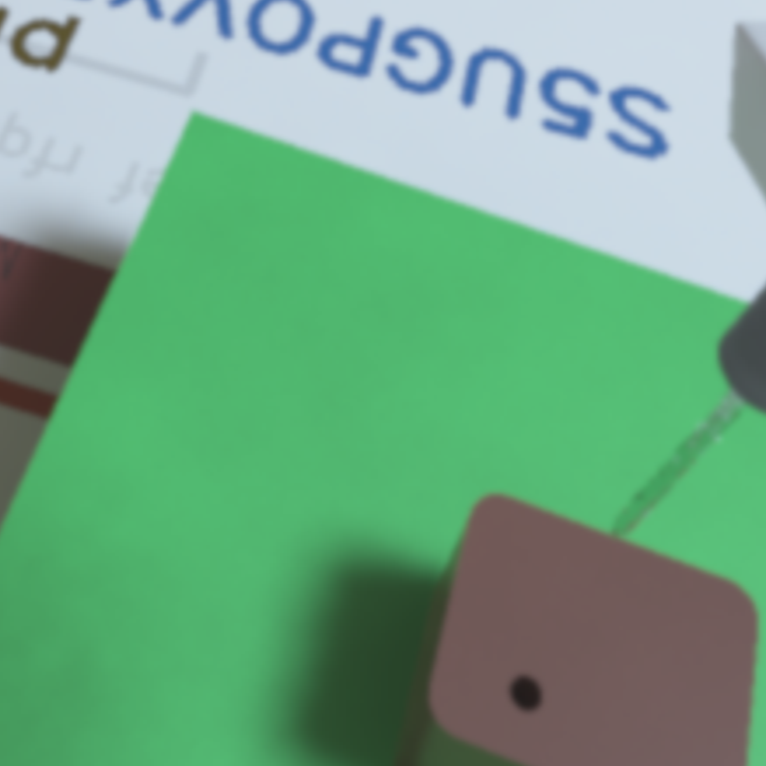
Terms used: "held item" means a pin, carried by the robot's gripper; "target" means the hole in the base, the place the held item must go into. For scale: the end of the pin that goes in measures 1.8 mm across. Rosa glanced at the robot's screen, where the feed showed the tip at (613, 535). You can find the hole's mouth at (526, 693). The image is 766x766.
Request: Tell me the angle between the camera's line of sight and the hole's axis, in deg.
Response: 23.2°

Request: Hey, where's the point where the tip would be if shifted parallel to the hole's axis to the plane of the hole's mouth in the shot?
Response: (523, 681)

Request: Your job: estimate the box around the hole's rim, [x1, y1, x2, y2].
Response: [509, 674, 542, 711]

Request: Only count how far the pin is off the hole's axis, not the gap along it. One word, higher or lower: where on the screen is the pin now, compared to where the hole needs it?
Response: higher

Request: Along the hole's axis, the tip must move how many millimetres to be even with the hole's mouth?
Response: 40 mm
